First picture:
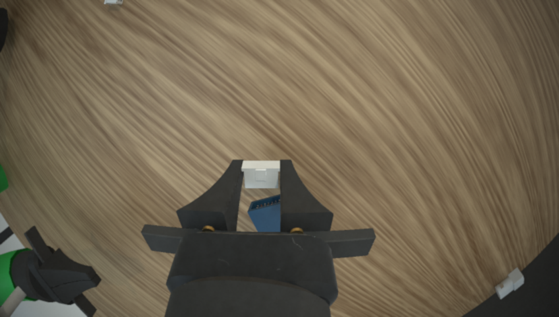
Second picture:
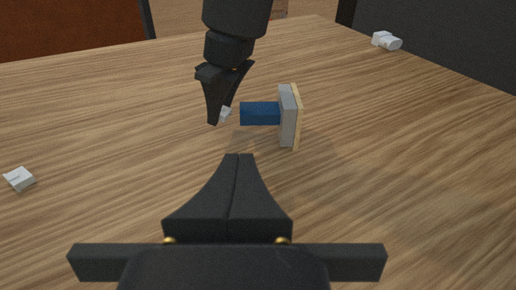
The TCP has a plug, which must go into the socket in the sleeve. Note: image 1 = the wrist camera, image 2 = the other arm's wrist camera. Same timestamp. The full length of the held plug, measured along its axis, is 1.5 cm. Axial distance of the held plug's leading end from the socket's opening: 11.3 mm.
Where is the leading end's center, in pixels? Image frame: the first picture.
[262, 184]
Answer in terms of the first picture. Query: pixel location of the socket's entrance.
[267, 202]
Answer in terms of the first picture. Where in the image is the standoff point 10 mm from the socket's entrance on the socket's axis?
[260, 188]
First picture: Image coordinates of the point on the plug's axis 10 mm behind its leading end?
[261, 171]
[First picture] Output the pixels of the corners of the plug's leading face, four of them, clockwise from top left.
[246, 180], [278, 180], [278, 188], [244, 188]
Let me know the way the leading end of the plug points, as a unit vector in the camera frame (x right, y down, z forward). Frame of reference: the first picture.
[0.00, 0.85, 0.53]
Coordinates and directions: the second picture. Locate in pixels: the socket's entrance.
[239, 113]
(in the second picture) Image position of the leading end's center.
[228, 115]
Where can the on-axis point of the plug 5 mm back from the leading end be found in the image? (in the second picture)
[224, 114]
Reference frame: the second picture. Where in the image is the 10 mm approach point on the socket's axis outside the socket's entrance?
[229, 113]
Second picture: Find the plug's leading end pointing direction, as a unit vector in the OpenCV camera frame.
[0.93, 0.36, -0.12]
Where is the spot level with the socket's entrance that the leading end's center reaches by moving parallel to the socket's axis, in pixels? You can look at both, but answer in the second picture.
[239, 115]
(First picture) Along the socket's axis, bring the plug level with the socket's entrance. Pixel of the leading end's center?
[268, 199]
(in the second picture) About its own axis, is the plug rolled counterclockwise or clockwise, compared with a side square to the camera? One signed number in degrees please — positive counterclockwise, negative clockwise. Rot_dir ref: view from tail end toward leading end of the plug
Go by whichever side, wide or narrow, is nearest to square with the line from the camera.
-31.9
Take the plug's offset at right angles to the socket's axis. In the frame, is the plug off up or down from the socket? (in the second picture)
down
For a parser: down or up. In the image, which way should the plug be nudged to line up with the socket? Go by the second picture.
up
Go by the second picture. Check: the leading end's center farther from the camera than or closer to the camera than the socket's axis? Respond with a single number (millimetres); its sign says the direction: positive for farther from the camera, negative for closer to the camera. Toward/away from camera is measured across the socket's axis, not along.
+2.2
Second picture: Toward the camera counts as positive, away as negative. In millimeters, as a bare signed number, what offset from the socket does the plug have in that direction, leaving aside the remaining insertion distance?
-2.2
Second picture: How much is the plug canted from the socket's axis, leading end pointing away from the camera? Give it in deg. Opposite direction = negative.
-13.6
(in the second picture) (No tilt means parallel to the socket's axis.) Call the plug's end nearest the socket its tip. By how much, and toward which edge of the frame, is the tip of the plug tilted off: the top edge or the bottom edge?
20.8° toward the bottom edge
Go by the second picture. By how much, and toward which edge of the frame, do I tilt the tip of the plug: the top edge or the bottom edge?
20.8° toward the top edge
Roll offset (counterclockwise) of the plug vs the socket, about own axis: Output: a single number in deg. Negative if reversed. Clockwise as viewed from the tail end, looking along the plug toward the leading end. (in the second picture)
+5.2
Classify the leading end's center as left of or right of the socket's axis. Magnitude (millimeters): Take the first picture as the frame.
1.7 mm right
